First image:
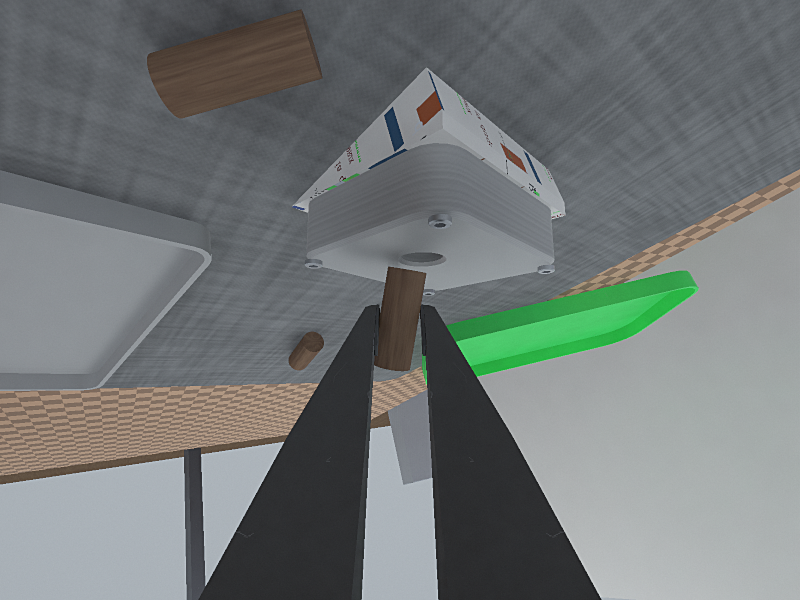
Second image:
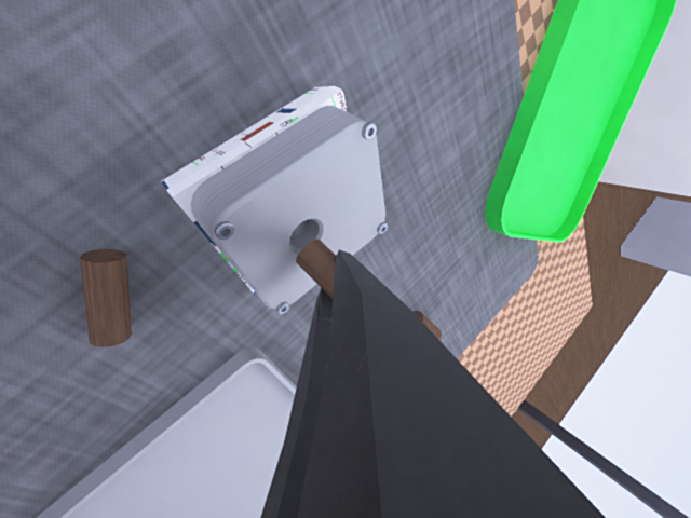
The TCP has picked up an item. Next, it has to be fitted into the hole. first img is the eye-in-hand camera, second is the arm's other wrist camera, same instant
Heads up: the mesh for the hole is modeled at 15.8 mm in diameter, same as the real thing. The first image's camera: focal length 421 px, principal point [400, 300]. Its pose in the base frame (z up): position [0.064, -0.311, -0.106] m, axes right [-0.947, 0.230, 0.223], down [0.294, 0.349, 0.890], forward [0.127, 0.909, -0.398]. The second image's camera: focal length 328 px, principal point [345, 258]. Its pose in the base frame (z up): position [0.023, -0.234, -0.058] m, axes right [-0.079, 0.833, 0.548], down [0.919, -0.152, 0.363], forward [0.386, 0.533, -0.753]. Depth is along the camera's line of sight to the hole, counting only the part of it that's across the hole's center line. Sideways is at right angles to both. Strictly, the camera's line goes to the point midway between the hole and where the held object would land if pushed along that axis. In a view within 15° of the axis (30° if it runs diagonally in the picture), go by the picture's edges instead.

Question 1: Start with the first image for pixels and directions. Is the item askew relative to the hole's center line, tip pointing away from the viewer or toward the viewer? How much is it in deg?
14 degrees toward
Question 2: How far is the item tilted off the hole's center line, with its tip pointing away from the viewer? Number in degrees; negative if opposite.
-14
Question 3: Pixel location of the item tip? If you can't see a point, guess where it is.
[407, 269]
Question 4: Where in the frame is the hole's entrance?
[422, 259]
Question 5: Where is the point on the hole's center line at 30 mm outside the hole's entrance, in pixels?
[422, 338]
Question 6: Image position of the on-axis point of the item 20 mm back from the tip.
[398, 321]
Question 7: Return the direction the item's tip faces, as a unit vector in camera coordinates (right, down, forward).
[0.17, -0.98, -0.05]
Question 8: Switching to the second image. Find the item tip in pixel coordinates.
[308, 251]
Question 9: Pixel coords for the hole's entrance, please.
[306, 236]
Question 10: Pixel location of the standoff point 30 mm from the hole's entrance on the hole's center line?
[349, 276]
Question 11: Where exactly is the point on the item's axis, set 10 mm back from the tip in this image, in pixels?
[323, 266]
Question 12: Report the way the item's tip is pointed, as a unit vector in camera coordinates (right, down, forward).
[-0.71, -0.66, 0.25]
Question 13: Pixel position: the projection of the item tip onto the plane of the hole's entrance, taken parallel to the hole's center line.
[303, 247]
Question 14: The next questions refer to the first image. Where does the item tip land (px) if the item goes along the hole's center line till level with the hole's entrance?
[407, 260]
